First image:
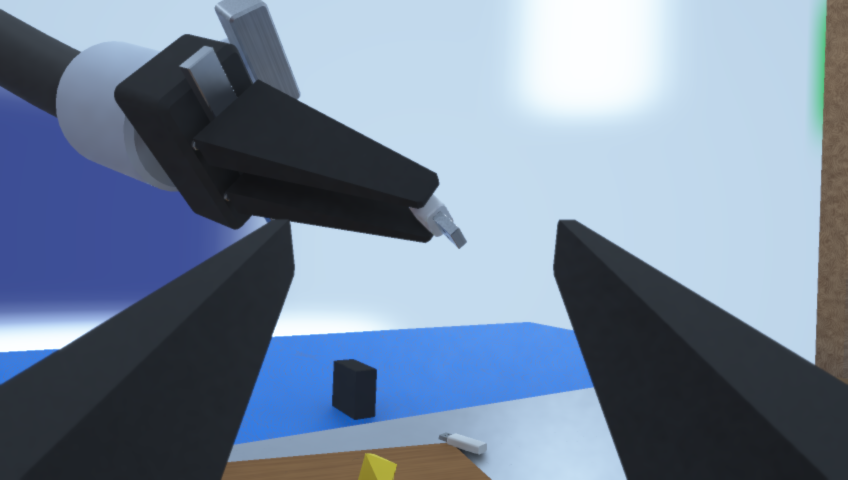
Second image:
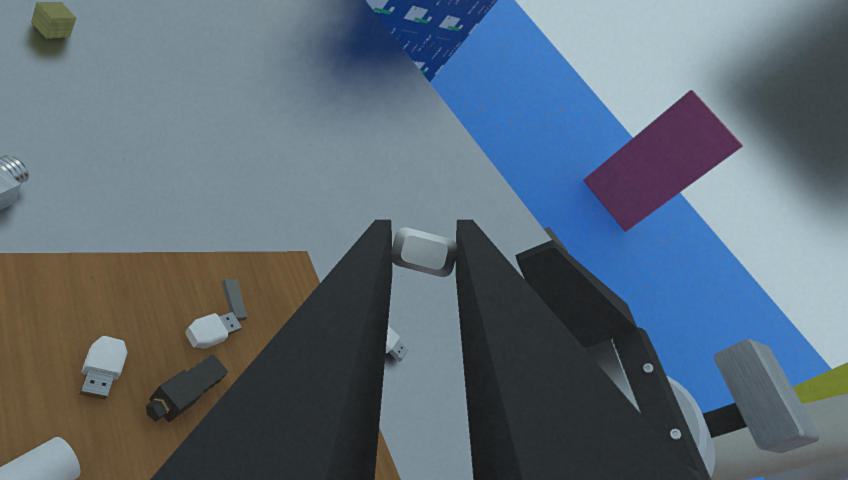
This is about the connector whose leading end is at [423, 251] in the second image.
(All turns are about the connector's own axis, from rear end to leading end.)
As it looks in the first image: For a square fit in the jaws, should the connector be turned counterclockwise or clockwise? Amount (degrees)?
clockwise, 15°

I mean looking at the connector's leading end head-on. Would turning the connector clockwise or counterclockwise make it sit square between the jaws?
clockwise

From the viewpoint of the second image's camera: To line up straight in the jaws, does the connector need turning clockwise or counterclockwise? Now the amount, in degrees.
counterclockwise, 15°
